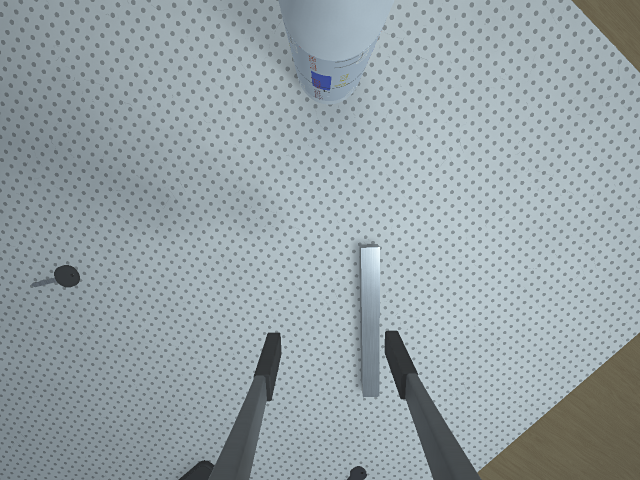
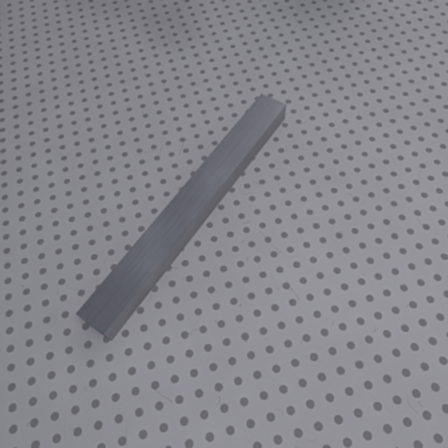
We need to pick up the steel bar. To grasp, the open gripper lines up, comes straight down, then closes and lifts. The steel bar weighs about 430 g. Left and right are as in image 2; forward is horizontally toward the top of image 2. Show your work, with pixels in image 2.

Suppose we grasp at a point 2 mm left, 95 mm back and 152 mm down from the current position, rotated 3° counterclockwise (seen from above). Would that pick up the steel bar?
Open fingertips: (160, 188) and (242, 232)
Their height above the table: 5 mm
Way in: clear.
The fingers overlap it by 9 mm from their tips.
Width at the pads: 20 mm
Once gripped, the pads press on it head-on.
Weight: about 430 g
Center of mass: (195, 201), 2 mm horizontally from the middle of where it's gripped
The pads can hold that.
Answer: Yes.
